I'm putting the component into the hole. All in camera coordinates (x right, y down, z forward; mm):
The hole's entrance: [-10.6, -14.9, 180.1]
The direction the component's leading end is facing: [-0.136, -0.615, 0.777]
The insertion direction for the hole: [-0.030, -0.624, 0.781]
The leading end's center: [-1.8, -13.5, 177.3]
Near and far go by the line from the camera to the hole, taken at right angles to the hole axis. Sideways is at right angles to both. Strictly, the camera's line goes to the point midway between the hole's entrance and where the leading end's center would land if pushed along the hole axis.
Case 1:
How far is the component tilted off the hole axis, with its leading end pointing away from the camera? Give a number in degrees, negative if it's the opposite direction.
0.3

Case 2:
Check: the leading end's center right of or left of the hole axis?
right

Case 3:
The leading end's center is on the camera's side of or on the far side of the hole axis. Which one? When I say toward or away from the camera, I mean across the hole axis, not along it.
camera's side

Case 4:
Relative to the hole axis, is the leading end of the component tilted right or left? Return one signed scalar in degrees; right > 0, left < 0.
-6.1
